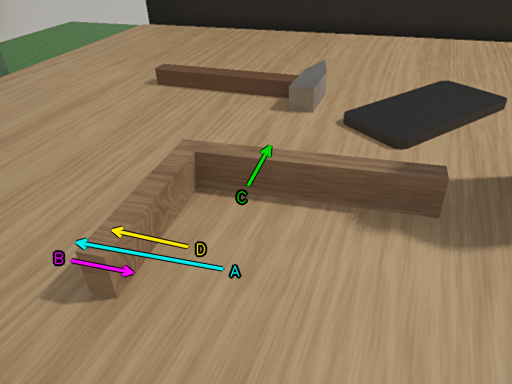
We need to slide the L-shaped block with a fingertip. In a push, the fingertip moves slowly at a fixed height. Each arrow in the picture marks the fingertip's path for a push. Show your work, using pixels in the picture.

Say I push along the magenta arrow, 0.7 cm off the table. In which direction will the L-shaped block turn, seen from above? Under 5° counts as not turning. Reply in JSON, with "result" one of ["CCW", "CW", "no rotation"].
Center of mass: [247, 188]
Path: [72, 260] to [132, 272]
Looking along the push, its line passes 7.4 cm right of the center of mass.
Pushing on the right turns it counterclockwise.
Answer: {"result": "CCW"}
